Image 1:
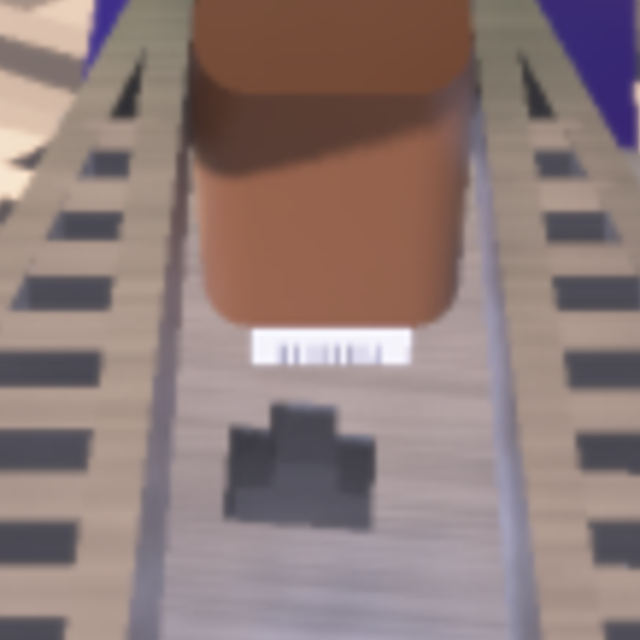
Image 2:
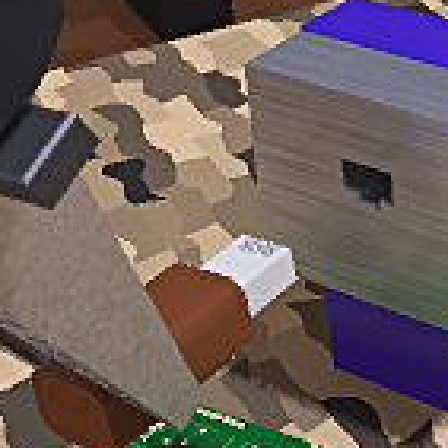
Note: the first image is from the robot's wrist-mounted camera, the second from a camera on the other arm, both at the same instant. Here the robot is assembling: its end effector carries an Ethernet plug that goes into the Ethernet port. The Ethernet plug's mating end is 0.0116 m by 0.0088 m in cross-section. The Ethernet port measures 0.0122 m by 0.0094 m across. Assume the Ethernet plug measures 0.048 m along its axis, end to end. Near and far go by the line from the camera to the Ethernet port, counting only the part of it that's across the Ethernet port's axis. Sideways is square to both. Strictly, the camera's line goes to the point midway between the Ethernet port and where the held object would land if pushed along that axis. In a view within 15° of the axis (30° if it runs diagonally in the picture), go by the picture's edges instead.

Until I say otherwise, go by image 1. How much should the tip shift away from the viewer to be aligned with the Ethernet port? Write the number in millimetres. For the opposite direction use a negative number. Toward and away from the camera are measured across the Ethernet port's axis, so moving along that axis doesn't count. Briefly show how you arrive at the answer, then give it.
Image 1: tip at (330, 320), Ethernet port at (300, 477)
Image 2: tip at (270, 256), Ethernet port at (367, 181)
Let g be the gap along the axis, d the offset away from image 1's camera, and s the offset to the right in image 1
s ≈ 2.7 mm
In image 1 it looks 10.4 mm out along the axis: 0.3 g + 0.95 d - 0.02 s = 10.4
In image 2 it looks 22.1 mm out along the axis: 0.75 g + 0.4 d + 0.53 s = 22.1
Solving: g = 26.1 mm, d = 2.8 mm
Answer: -2.8
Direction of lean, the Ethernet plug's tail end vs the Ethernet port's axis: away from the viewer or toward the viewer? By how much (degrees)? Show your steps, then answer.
If it were straight, the Ethernet plug would be seen about 20° from end-on
It's seen about 23° from end-on
Its tail end leans 23 - 20 = 3° away from the viewer, so its tip points toward the viewer
Answer: Away, 3°
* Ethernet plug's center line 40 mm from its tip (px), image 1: (332, 54)
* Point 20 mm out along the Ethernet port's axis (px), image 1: (296, 389)
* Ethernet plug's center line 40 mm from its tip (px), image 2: (108, 384)
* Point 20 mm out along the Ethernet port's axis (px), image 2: (300, 230)
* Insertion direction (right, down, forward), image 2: [0.51, -0.37, 0.78]
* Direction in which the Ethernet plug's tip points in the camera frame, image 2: [0.51, -0.42, 0.75]
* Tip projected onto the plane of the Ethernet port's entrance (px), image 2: (358, 192)
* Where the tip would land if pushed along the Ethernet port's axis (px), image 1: (331, 441)
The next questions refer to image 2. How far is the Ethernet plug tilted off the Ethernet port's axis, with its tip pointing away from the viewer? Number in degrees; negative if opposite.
-2
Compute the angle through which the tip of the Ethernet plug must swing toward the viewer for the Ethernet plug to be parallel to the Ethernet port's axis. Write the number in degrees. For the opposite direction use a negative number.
-2
